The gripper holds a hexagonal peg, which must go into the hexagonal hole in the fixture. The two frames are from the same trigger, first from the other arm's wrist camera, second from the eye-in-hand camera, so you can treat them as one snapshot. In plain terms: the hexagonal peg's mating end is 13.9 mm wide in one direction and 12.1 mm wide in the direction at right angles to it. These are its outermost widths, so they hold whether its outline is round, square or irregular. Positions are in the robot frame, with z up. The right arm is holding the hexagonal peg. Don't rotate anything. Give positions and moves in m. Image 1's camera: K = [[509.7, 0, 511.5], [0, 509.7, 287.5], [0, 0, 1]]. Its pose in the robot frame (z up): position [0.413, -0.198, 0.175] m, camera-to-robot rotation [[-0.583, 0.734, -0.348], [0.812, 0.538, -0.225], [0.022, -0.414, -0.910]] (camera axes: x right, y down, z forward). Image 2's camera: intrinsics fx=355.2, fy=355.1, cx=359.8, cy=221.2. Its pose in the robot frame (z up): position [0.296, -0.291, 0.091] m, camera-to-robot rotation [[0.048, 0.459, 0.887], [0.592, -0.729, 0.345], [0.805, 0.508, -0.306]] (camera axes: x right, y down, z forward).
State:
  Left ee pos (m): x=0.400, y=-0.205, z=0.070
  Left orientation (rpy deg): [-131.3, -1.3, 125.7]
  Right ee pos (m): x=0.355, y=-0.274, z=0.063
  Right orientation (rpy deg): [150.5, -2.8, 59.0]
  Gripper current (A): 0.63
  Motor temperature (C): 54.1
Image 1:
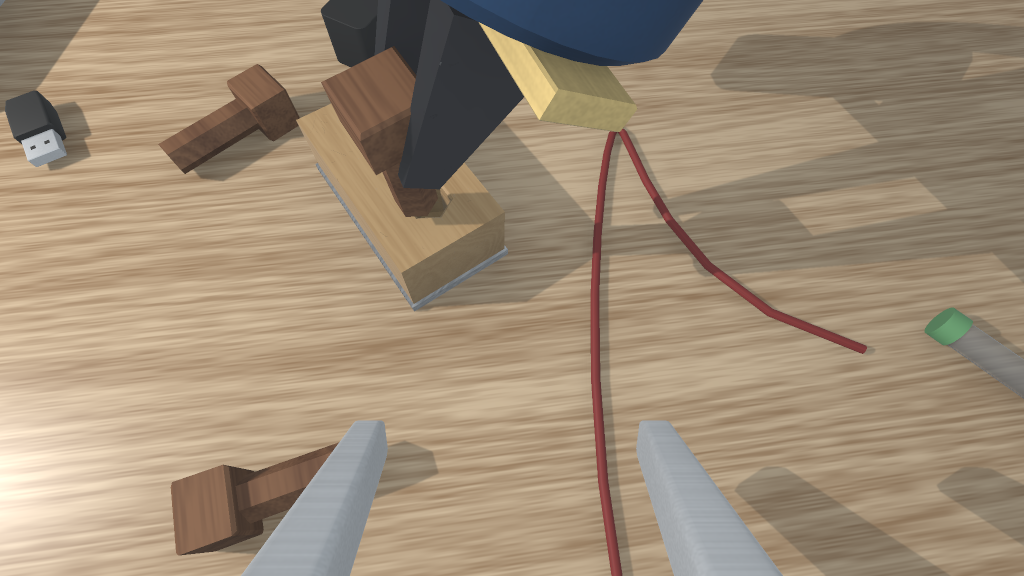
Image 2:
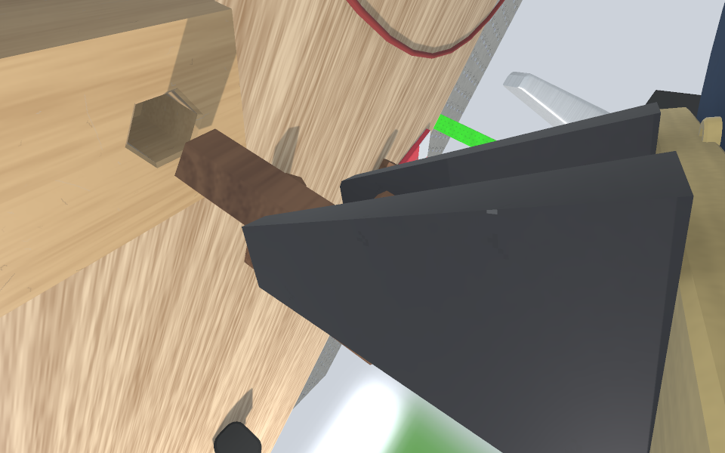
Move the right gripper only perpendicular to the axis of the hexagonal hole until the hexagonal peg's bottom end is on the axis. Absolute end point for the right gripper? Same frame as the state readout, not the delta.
x=0.350, y=-0.275, z=0.063

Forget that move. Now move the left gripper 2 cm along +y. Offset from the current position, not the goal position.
x=0.000, y=0.020, z=0.000
